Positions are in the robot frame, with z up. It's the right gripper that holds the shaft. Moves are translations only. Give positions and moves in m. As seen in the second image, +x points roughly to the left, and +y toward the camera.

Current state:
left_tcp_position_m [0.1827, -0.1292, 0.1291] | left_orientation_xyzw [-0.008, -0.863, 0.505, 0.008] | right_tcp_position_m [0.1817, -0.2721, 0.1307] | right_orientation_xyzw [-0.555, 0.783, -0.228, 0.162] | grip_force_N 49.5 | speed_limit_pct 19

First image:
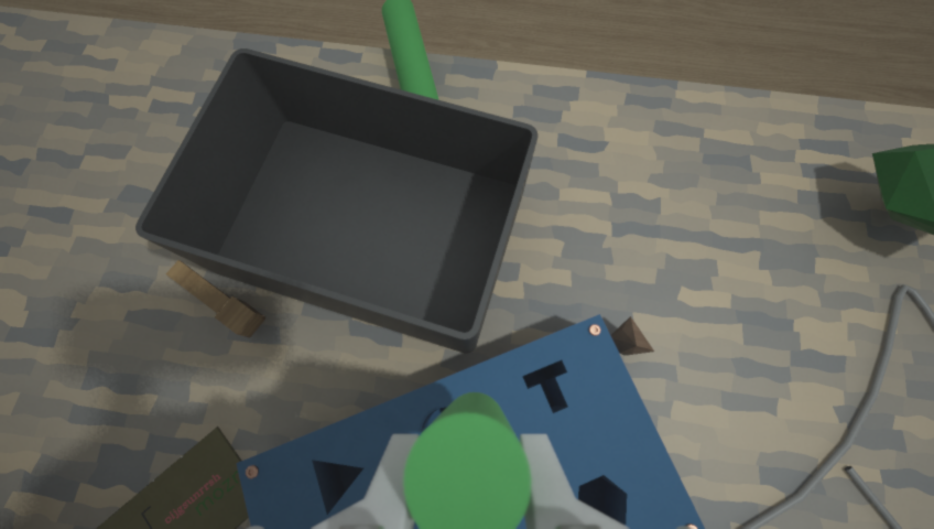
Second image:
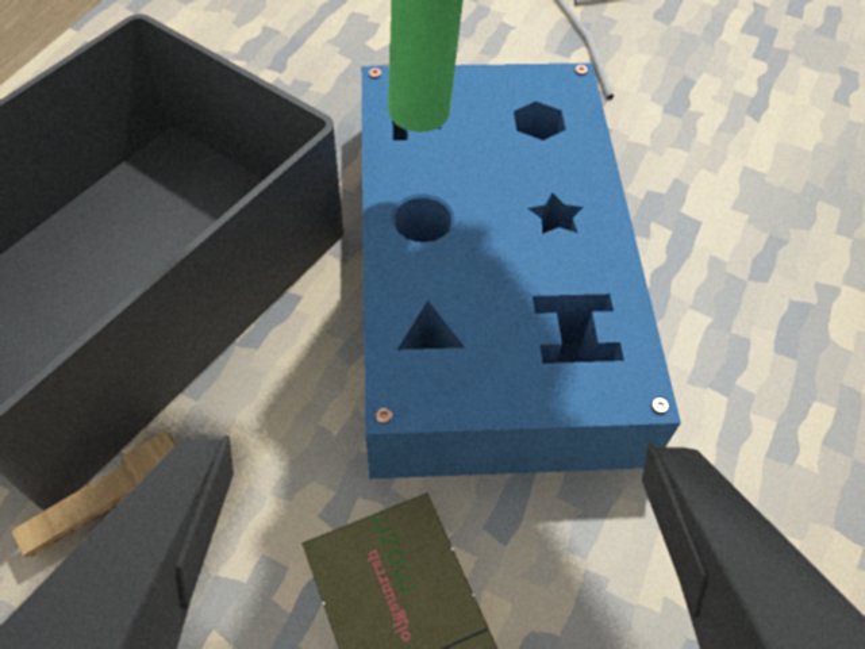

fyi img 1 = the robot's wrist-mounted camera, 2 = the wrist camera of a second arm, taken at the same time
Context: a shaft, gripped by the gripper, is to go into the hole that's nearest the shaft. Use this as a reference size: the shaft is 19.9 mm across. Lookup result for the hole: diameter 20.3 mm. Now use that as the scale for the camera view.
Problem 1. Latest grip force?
49.5 N
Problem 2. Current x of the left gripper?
0.1827 m
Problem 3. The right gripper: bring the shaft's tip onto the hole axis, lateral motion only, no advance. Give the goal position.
[0.1799, -0.2594, 0.1307]
